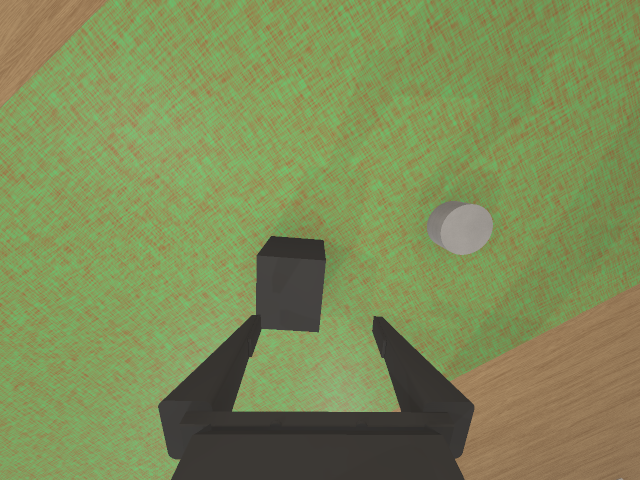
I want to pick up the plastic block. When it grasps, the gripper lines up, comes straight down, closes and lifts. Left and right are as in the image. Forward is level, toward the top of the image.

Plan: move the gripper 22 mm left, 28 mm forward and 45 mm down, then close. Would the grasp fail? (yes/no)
no

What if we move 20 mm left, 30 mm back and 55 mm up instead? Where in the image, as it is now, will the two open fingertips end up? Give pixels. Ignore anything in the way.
[206, 429] and [357, 429]

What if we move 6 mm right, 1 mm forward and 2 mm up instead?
[268, 323] and [381, 324]
